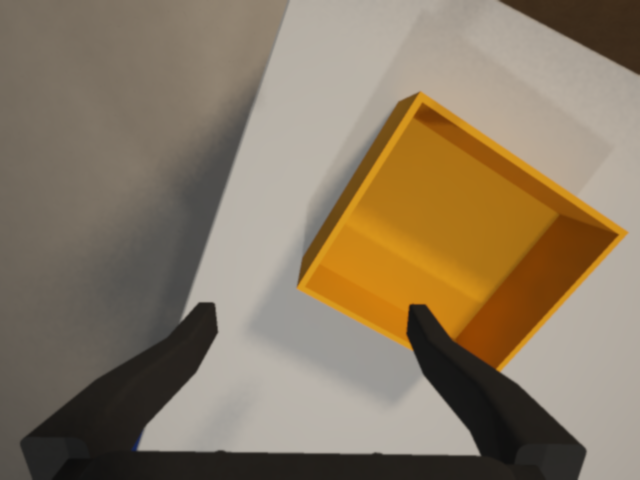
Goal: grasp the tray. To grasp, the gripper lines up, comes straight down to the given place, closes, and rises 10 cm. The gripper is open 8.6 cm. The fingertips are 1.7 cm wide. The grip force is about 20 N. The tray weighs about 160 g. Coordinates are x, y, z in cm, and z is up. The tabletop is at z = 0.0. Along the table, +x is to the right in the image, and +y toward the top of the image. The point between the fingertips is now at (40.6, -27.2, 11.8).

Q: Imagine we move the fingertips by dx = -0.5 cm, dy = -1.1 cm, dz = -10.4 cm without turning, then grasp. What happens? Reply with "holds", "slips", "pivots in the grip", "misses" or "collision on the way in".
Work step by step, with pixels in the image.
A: Open fingertips: (254, 258) and (366, 259)
Their height above the table: 1.4 cm
Way in: clear.
The fingers overlap it by 4.2 cm from their tips.
Width at the pads: 1.2 cm
Once gripped, the pads press on it about 15° from head-on.
Weight: about 160 g
Center of mass: (437, 243), 9.6 cm horizontally from the middle of where it's gripped
The pads can hold that.
Answer: holds

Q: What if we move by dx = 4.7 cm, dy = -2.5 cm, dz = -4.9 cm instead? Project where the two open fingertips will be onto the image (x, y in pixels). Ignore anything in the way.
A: (320, 312) and (461, 313)

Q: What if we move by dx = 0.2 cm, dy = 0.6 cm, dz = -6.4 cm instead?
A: (251, 257) and (387, 258)

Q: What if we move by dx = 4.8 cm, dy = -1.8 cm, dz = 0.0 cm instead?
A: (323, 353) and (508, 355)

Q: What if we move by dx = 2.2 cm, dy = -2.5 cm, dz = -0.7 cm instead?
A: (270, 354) and (444, 356)

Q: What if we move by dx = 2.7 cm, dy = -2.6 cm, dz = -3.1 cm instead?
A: (285, 329) and (438, 330)

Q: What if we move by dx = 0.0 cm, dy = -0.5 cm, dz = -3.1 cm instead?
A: (235, 296) and (392, 297)

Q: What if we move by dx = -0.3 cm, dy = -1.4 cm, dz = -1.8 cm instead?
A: (225, 324) and (390, 325)

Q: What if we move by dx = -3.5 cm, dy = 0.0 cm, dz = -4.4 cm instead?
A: (181, 278) and (329, 279)
